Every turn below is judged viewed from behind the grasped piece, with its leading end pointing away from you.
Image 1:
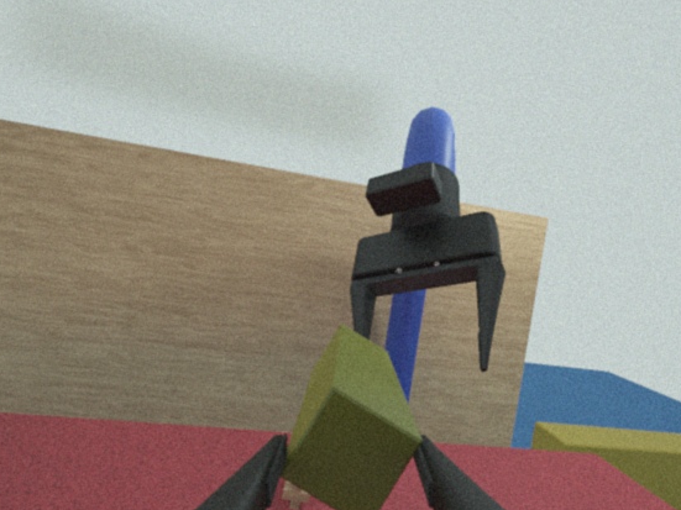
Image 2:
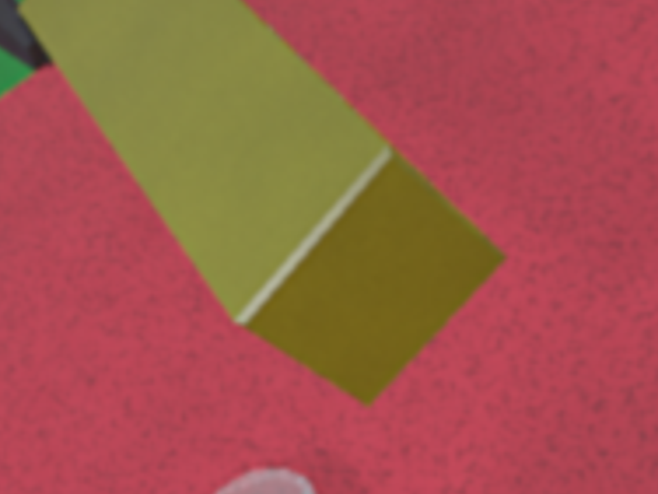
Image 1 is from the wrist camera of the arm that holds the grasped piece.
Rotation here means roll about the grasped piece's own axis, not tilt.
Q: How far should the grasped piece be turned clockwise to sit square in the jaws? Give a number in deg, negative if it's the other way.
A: -31
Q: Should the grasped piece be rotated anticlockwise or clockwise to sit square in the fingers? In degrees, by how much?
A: 31° anticlockwise
